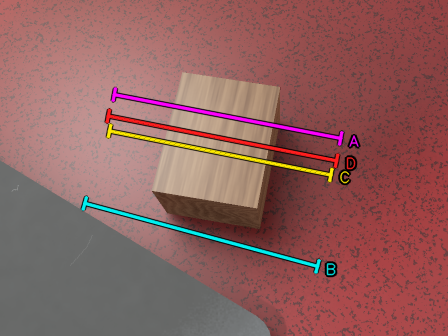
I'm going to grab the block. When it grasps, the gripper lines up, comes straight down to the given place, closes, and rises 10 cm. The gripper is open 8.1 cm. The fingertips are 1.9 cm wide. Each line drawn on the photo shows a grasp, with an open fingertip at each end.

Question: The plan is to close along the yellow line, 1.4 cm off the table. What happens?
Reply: It's held firmly, and lifts cleanly.
